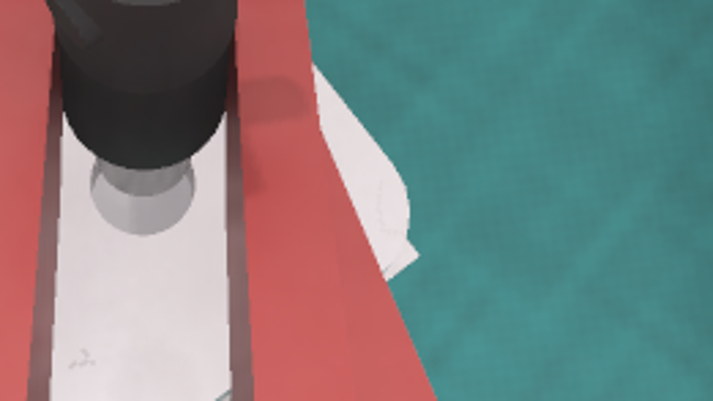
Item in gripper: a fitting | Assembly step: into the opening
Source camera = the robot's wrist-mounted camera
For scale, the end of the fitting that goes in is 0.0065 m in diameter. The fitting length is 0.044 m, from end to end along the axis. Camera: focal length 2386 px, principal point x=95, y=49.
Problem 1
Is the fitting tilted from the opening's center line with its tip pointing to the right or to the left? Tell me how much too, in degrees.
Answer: 0°
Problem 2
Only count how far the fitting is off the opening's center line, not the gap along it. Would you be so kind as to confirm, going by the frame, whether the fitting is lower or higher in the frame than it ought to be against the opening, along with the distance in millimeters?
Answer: Higher, 1 mm
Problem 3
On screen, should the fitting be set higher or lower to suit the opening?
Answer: lower
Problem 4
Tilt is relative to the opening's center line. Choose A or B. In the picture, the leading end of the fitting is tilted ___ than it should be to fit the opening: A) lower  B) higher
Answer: A
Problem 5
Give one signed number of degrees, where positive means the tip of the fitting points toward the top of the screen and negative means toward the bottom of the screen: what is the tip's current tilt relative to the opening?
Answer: -5
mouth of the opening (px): x=142, y=183
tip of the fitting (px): x=143, y=150
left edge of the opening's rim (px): x=90, y=183
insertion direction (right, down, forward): [0.02, 0.22, 0.97]
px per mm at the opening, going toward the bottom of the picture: 14.4
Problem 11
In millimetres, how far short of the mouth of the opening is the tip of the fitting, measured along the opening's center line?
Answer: Can't tell exactly from nearly end-on: about 0 to 11 mm. A look from the side would settle it.
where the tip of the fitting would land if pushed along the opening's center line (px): x=143, y=164
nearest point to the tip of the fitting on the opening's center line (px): x=142, y=170
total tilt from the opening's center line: 5°
